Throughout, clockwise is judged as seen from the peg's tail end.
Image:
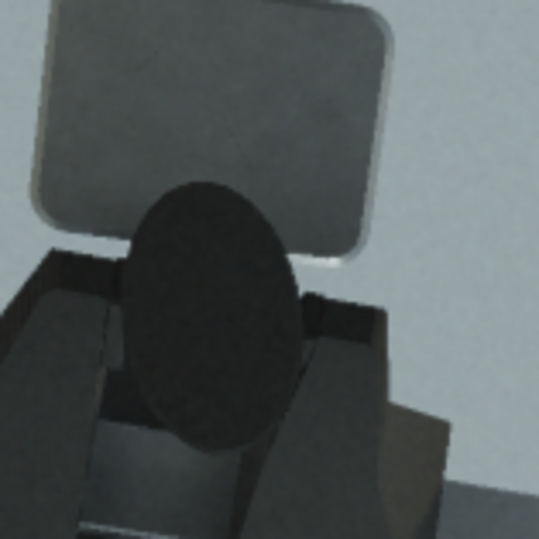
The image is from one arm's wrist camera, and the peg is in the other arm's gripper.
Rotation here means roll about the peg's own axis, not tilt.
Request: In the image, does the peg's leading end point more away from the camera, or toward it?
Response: Toward
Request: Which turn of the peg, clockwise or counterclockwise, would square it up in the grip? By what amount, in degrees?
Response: Counterclockwise, 18 degrees
